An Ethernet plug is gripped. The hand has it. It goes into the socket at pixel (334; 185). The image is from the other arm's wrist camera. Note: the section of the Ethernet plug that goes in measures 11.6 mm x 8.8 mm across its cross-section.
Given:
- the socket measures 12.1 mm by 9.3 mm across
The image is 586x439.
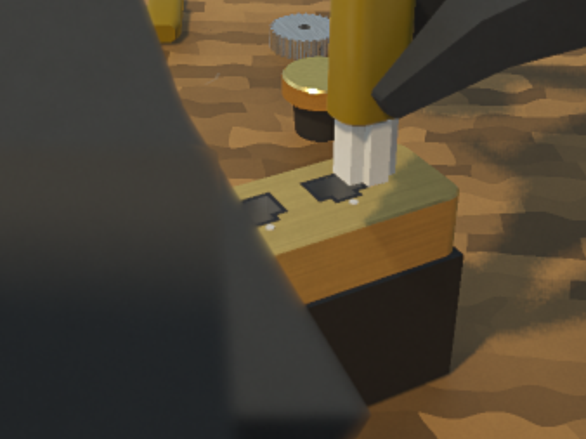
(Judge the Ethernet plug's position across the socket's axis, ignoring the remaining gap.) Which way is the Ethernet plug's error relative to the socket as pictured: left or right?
Right
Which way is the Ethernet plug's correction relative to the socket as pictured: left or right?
Left
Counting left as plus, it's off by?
-7 mm
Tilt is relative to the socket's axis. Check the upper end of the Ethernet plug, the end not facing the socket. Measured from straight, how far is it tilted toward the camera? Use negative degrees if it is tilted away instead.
-3°
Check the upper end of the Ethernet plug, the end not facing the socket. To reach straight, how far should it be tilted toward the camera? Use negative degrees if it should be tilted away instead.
3°
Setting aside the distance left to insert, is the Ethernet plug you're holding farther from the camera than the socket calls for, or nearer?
Nearer
